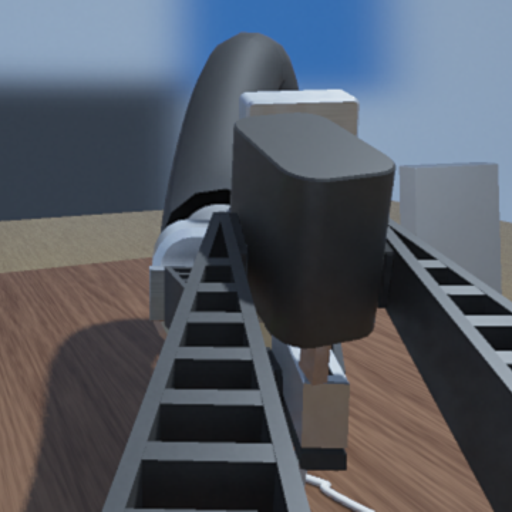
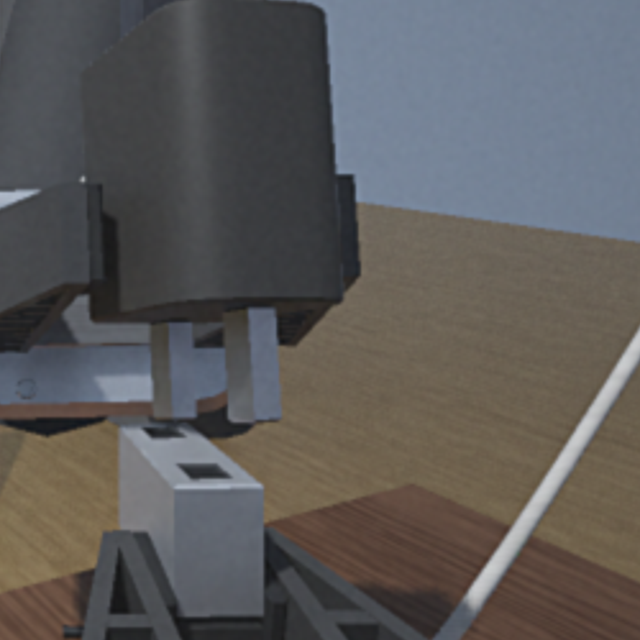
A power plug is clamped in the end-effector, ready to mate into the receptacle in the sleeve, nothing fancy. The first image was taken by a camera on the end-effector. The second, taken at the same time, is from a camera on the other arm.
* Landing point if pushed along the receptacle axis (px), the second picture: (211, 439)
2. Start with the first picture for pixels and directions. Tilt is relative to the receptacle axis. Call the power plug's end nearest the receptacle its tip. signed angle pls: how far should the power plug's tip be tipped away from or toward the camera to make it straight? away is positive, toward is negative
-10.7°
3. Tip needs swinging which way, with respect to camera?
Toward the camera.
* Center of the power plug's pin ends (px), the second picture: (211, 421)
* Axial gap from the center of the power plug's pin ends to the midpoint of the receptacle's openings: 2.7 mm
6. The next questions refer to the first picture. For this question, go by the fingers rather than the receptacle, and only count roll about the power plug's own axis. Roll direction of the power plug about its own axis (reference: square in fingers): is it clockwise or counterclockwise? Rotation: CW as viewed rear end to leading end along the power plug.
Counterclockwise
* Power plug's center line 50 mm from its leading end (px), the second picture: (194, 86)
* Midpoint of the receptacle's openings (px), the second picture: (182, 450)
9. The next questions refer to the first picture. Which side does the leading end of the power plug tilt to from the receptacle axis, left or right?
Left
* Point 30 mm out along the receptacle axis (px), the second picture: (181, 235)
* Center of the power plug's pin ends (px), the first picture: (290, 342)
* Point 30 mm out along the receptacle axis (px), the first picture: (310, 232)
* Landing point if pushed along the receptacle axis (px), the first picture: (290, 352)
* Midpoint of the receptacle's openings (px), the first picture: (306, 340)
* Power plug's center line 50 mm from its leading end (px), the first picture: (305, 165)
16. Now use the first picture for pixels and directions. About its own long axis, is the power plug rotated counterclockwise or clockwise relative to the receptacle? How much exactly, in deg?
Counterclockwise, 14.6°
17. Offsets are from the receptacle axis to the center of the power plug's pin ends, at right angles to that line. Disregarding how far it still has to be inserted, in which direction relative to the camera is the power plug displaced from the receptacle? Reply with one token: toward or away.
toward
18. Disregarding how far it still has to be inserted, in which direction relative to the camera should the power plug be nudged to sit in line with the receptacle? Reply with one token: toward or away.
away
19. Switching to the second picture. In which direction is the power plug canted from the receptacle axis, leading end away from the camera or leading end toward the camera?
Toward
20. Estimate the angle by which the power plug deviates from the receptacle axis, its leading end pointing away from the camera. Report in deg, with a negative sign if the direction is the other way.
-10.7
